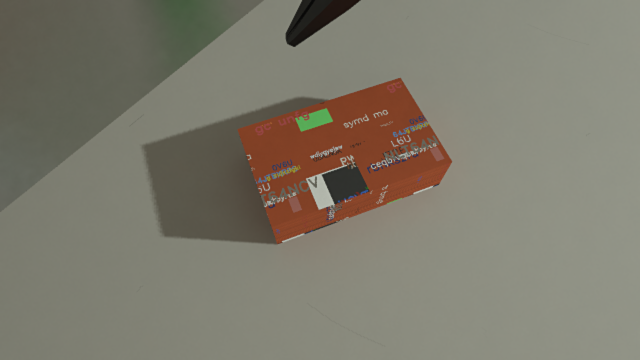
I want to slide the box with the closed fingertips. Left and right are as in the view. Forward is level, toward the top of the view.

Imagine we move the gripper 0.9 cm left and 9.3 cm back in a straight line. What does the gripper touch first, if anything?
Nothing
